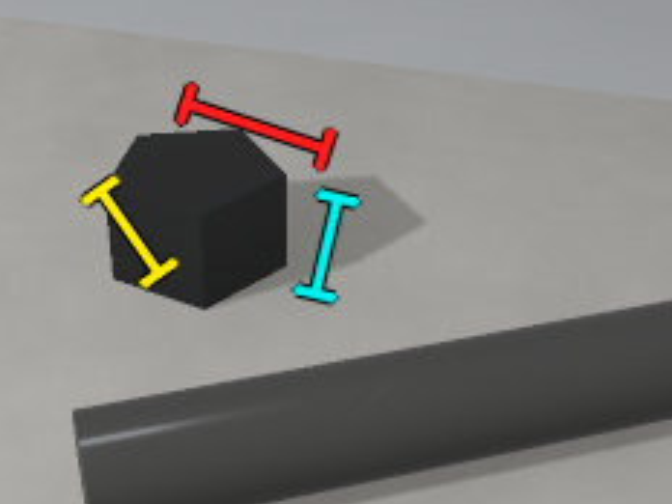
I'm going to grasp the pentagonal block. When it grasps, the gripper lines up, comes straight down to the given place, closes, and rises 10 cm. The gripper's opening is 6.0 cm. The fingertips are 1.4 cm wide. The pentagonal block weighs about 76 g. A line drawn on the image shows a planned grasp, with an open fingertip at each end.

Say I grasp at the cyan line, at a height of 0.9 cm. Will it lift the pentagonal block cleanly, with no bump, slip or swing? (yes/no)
no
